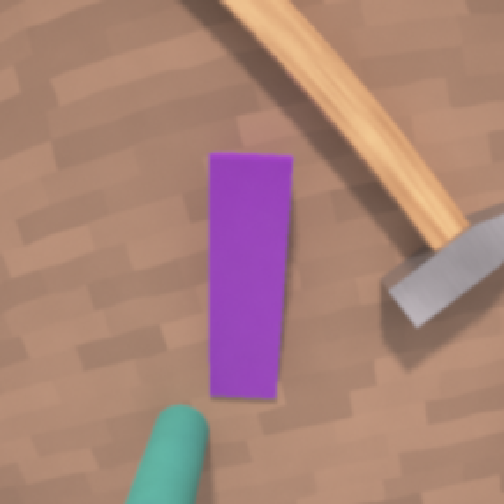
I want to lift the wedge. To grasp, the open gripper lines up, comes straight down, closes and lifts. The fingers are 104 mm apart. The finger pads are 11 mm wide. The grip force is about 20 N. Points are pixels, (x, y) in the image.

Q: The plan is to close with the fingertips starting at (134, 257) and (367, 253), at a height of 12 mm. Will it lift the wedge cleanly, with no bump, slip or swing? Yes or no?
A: Yes
